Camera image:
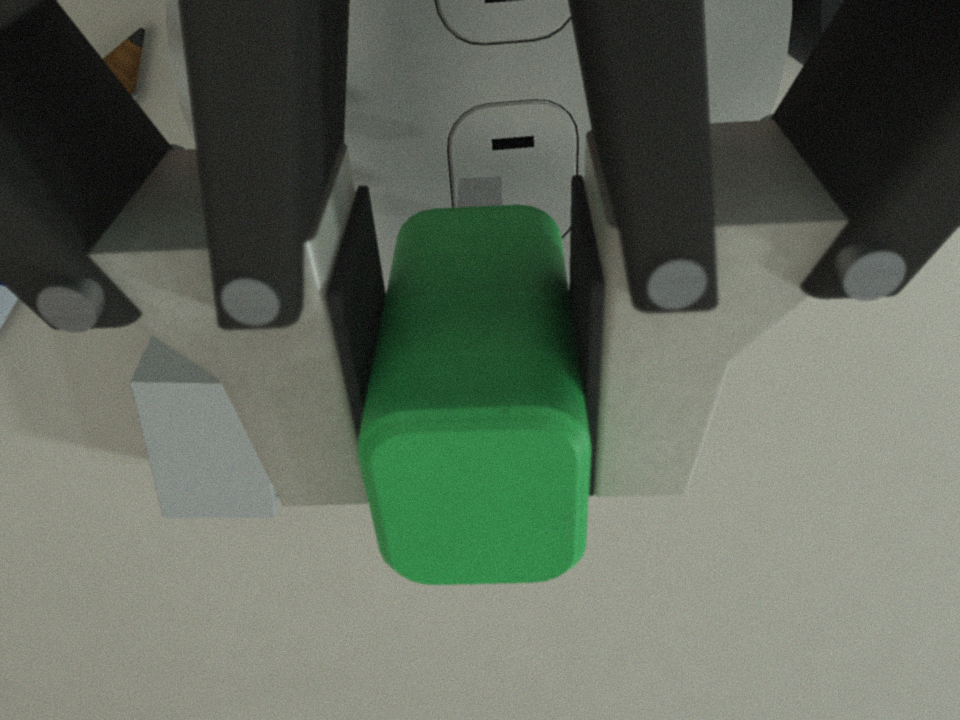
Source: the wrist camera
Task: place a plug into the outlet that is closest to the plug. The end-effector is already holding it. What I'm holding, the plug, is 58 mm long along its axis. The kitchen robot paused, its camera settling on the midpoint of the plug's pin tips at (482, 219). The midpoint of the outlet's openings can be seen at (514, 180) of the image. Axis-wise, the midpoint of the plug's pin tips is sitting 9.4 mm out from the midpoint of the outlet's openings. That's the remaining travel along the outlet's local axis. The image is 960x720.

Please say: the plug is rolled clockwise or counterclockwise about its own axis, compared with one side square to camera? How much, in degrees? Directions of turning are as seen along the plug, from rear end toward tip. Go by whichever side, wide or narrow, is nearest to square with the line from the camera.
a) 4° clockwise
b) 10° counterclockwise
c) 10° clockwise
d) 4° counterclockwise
d
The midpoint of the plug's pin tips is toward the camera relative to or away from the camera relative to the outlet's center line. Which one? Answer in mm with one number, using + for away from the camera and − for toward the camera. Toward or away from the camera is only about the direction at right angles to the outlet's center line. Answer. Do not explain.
1
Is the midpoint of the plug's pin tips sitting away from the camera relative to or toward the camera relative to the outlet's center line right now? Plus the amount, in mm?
away, 1 mm
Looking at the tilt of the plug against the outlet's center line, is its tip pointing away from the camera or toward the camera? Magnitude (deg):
toward, 1°
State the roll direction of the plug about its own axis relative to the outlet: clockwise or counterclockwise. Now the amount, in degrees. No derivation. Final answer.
0°
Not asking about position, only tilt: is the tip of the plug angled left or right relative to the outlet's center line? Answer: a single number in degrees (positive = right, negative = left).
5
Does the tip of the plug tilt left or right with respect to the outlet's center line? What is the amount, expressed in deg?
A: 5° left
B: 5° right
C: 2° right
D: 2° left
B
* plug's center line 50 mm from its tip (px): (479, 455)
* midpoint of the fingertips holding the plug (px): (482, 432)
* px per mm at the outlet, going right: 6.2
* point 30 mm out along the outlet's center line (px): (539, 276)
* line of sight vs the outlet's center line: 25°
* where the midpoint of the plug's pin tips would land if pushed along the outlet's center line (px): (478, 192)
